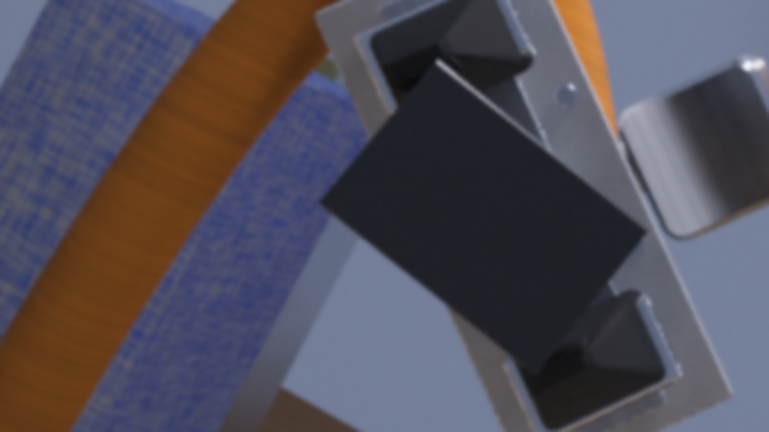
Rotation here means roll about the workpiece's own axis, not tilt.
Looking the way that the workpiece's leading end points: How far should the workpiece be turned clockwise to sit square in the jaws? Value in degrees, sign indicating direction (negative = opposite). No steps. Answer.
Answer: -26.5

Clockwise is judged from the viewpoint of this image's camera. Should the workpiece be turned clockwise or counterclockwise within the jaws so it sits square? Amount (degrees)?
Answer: clockwise, 26.5 degrees

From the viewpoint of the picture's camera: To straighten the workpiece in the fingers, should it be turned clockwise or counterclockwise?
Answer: clockwise

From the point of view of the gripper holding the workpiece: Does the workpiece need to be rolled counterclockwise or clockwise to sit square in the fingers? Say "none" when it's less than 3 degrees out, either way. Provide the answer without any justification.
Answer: counterclockwise
